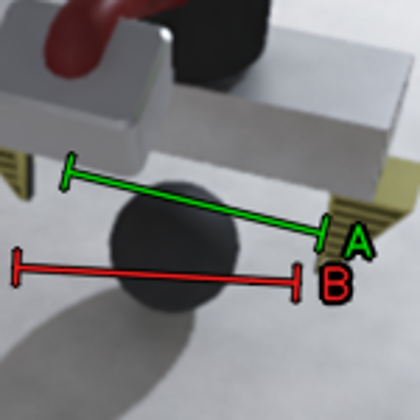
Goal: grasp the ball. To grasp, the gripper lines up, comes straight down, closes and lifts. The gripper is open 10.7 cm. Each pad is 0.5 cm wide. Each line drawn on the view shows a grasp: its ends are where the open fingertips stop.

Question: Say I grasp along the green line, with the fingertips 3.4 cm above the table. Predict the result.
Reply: It slips out as the fingers close.
